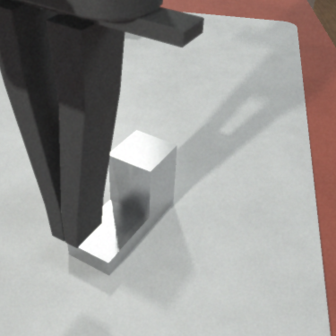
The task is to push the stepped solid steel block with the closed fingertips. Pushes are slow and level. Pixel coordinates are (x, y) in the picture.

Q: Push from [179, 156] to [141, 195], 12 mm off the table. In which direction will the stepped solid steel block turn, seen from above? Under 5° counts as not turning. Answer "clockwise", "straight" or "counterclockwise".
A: straight
